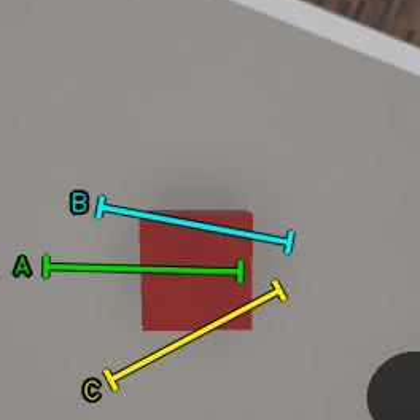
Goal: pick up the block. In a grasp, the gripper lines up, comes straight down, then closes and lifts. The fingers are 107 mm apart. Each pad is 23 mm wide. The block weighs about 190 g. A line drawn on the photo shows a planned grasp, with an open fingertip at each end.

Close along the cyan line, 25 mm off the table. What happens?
It's held firmly, and lifts cleanly.
